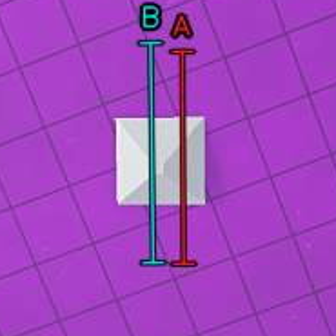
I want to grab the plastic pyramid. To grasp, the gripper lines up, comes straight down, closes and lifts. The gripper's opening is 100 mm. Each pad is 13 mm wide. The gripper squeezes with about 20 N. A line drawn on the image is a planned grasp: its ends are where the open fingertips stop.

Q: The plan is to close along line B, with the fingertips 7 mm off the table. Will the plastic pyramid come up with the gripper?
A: No.
